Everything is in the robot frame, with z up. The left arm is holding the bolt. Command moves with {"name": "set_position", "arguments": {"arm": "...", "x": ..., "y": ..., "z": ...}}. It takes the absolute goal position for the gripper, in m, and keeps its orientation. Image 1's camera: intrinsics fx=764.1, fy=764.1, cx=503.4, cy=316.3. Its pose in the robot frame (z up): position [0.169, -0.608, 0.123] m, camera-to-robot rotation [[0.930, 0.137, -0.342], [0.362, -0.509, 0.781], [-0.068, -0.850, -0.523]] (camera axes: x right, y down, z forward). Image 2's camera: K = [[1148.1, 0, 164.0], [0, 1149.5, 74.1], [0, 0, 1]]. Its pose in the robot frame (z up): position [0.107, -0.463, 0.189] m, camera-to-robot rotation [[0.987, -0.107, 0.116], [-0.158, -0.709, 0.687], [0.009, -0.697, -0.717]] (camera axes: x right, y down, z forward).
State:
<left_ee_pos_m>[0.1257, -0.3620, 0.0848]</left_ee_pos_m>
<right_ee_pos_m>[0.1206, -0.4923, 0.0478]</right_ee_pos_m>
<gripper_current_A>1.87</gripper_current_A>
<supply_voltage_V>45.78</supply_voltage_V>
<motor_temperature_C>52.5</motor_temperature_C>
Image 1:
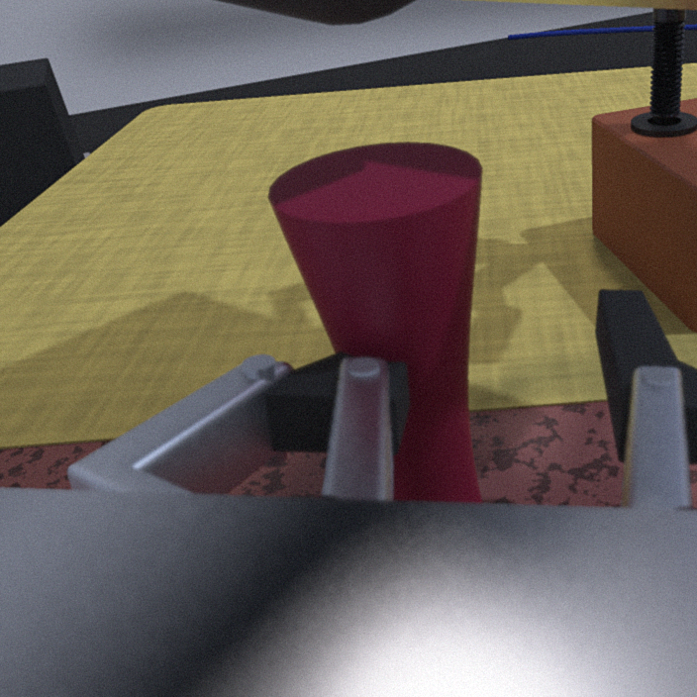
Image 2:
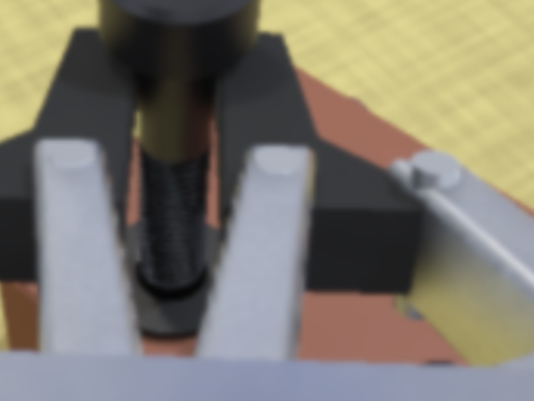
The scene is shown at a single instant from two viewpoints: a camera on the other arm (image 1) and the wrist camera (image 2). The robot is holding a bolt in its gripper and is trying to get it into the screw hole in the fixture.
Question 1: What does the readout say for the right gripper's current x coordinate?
0.1206

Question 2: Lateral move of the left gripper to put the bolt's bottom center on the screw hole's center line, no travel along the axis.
{"name": "set_position", "arguments": {"arm": "left", "x": 0.1257, "y": -0.3621, "z": 0.0848}}

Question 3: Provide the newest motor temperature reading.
52.5 C
